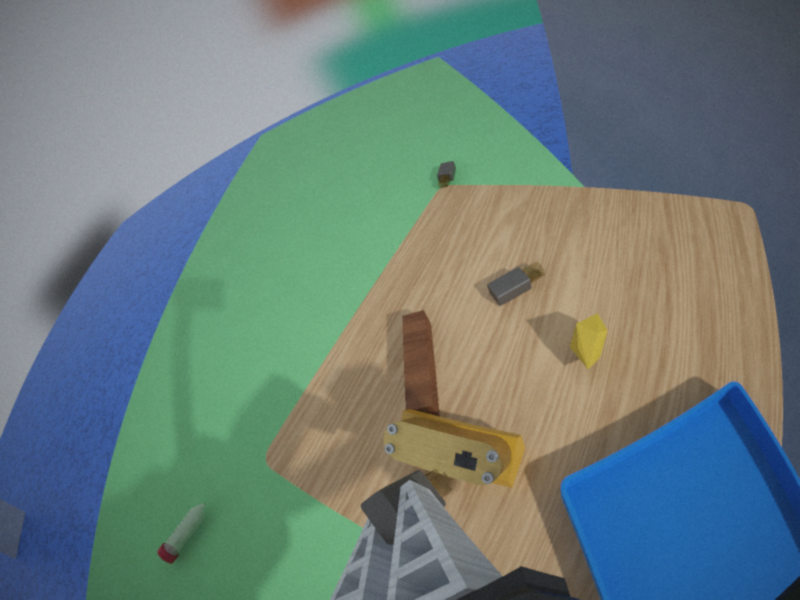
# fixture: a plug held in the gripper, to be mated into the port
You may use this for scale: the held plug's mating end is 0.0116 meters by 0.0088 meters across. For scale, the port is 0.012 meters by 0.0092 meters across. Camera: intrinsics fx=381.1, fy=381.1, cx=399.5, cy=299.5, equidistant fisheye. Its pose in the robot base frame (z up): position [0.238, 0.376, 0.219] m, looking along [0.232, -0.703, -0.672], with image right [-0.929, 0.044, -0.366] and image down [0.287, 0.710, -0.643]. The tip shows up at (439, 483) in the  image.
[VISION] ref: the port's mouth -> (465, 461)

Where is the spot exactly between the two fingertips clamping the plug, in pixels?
(399, 499)
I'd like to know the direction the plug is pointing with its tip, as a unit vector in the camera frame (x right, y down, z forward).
[0.49, 0.14, 0.86]
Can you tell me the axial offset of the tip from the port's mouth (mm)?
32 mm
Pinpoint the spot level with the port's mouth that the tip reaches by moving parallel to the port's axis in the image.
(467, 464)
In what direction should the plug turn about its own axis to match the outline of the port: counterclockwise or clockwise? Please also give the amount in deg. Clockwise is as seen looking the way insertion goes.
Counterclockwise, 38 degrees
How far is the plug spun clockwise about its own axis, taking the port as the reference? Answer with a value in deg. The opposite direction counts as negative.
38
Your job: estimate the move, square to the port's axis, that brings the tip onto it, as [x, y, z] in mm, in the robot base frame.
[0.7, -1.4, 0.6]
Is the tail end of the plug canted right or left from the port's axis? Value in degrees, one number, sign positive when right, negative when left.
2
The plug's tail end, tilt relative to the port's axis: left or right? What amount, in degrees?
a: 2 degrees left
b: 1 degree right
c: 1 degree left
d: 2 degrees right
d
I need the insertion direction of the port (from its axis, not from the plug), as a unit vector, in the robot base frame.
[-0.25, -0.48, -0.84]
